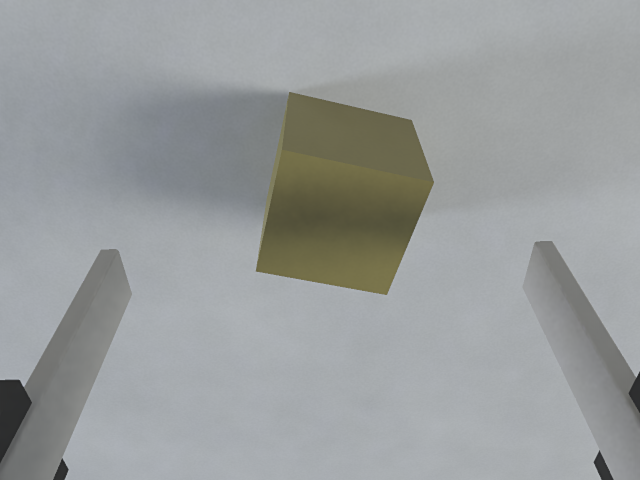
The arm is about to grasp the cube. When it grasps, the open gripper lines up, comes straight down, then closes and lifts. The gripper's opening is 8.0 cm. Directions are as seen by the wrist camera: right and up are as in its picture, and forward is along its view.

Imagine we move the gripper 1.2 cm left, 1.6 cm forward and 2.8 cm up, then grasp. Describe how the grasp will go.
It's held firmly, and lifts cleanly.
